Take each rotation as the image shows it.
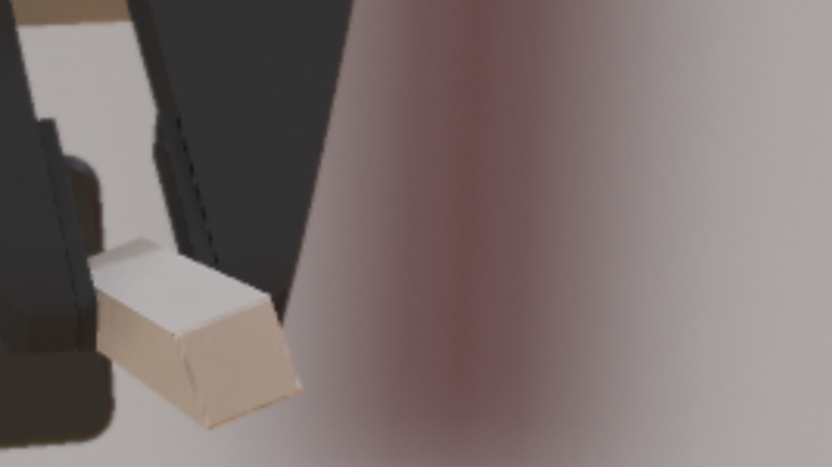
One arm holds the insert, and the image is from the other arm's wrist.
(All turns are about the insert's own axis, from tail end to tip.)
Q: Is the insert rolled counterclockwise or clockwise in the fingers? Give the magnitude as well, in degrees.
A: 17 deg counterclockwise
